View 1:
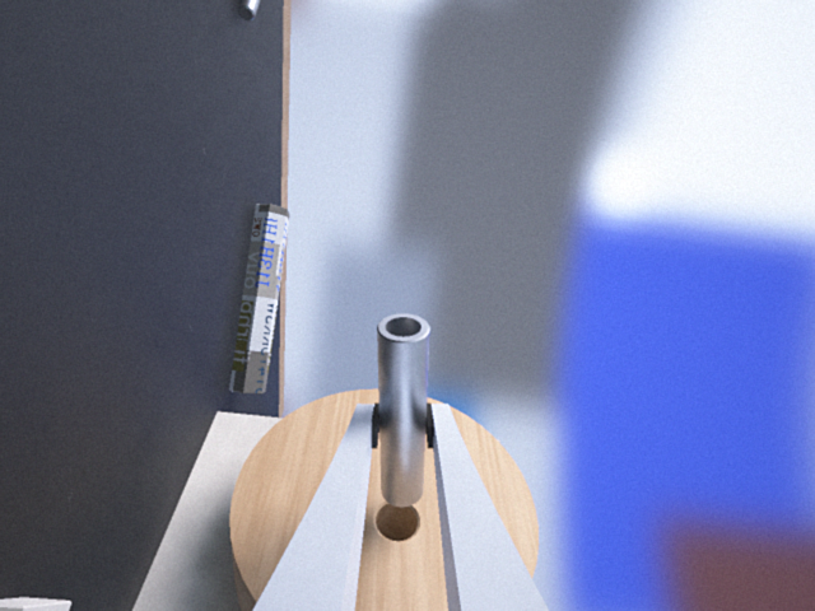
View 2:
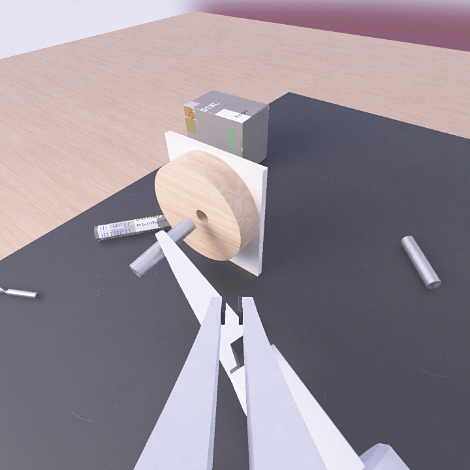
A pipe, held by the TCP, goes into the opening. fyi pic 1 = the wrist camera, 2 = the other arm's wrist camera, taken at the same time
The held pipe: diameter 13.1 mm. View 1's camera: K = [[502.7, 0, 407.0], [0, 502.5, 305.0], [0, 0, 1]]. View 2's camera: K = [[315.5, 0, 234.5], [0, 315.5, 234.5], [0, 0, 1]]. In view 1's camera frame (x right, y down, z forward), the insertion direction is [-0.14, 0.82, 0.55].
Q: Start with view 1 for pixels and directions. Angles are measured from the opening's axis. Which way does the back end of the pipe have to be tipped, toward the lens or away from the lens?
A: Toward the lens

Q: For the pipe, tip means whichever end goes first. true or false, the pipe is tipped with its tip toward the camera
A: true

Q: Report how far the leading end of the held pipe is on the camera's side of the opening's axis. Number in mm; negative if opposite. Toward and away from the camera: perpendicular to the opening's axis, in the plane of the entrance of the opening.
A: -3

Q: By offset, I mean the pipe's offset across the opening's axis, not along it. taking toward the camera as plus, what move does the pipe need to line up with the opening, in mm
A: +3 mm

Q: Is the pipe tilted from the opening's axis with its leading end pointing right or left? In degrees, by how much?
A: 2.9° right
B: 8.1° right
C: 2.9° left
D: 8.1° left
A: B
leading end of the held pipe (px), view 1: [402, 488]
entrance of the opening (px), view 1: [397, 519]
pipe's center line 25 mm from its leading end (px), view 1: [402, 429]
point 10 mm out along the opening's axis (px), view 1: [401, 500]
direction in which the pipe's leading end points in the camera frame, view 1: [-0.01, 0.86, 0.51]
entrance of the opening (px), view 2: [202, 217]
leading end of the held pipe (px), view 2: [190, 223]
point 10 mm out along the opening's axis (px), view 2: [194, 223]
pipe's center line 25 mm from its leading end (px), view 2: [168, 242]
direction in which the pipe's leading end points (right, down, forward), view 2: [0.64, -0.64, 0.43]
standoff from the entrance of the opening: 11 mm
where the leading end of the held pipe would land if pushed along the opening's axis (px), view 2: [199, 215]
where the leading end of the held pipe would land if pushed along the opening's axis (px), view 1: [397, 510]

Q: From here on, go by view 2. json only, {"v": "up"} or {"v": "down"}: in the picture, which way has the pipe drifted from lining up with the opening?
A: {"v": "up"}
